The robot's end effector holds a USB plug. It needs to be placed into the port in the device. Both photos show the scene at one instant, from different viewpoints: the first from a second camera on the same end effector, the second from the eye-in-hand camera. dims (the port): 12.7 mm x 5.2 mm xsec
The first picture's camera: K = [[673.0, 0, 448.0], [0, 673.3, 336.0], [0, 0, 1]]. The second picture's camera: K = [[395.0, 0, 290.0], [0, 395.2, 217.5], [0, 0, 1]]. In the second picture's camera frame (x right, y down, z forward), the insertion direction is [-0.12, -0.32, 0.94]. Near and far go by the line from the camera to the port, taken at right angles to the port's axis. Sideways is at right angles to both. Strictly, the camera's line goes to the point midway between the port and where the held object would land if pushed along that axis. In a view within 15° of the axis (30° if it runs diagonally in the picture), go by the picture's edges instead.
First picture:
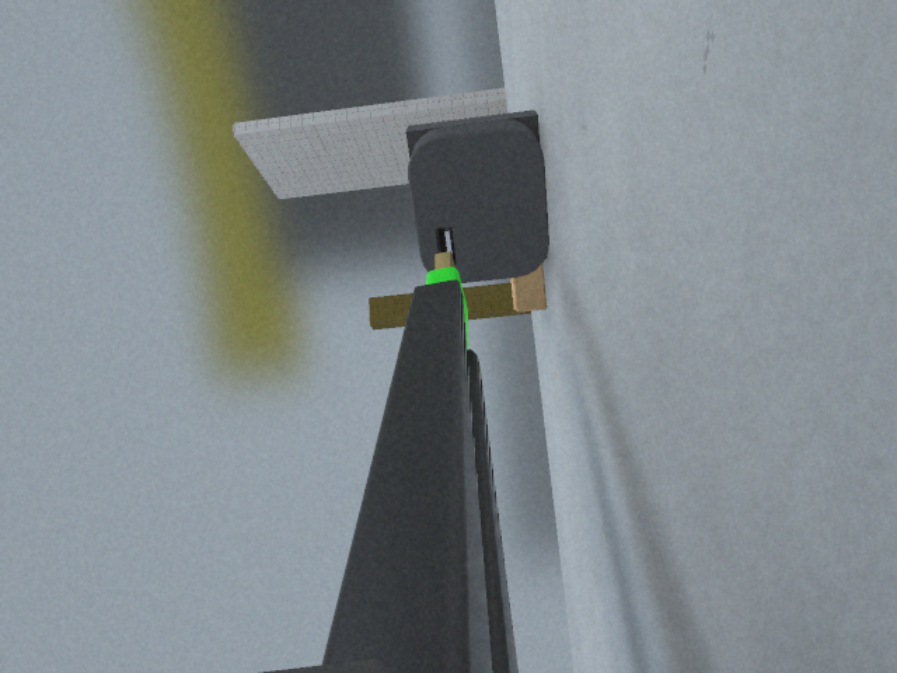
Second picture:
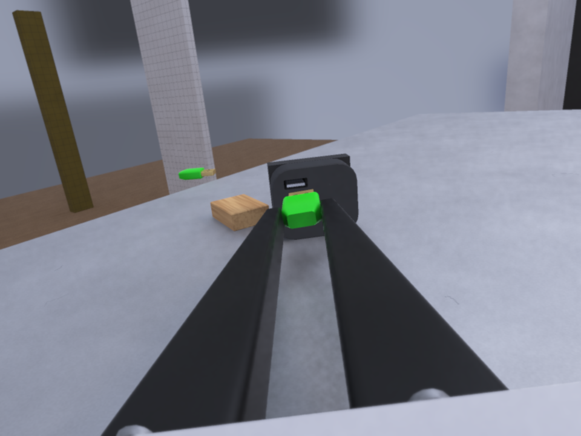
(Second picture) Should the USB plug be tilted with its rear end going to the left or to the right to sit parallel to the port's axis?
right
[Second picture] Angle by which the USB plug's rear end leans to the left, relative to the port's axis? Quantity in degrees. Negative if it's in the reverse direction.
8
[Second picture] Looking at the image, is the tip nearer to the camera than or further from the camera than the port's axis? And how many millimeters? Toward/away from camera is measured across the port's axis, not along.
1.0 mm further
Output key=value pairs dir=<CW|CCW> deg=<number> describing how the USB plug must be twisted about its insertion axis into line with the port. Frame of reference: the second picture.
dir=CW deg=5
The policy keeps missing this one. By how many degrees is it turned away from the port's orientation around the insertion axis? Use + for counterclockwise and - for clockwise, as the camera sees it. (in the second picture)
5°
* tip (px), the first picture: (447, 270)
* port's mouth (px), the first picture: (445, 247)
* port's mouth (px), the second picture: (295, 183)
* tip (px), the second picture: (301, 195)
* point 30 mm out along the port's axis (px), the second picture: (304, 199)
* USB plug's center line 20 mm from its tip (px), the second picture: (301, 208)
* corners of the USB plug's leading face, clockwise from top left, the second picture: (288, 193), (313, 188), (314, 197), (290, 201)
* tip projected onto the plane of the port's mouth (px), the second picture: (296, 185)
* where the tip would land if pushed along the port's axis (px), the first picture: (449, 246)
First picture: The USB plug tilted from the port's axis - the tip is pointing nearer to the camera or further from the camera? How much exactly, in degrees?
8 deg nearer
